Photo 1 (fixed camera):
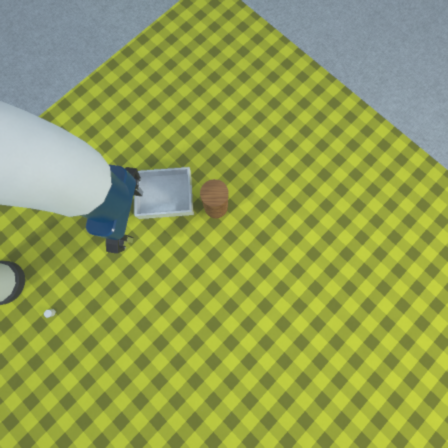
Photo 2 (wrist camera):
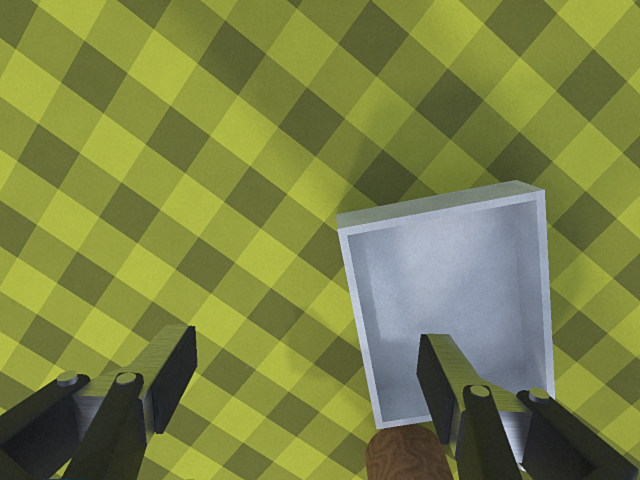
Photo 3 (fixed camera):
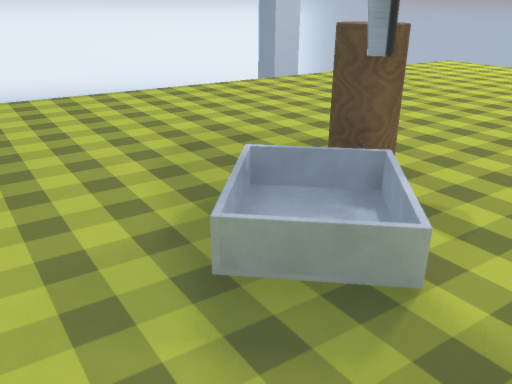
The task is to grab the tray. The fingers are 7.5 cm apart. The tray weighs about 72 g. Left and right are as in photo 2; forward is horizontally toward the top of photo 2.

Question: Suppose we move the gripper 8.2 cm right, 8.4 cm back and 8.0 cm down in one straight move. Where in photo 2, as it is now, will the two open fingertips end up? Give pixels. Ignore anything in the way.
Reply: (391, 401) and (521, 406)

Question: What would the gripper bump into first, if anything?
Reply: The tray

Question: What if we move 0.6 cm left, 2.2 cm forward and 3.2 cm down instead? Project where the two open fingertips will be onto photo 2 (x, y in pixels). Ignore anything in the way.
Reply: (199, 254) and (388, 261)

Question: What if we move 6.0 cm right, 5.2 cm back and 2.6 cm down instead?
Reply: (364, 421) and (538, 428)

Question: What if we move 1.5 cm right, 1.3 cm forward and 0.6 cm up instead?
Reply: (235, 319) and (472, 327)

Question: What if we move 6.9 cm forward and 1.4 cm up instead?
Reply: (158, 139) and (447, 148)

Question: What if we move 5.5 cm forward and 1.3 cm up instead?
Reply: (166, 191) and (441, 200)

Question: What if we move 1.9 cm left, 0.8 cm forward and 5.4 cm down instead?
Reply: (188, 268) and (352, 273)

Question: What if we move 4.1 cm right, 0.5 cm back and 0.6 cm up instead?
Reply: (316, 370) and (545, 378)

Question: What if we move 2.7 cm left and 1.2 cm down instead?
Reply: (134, 328) and (338, 335)
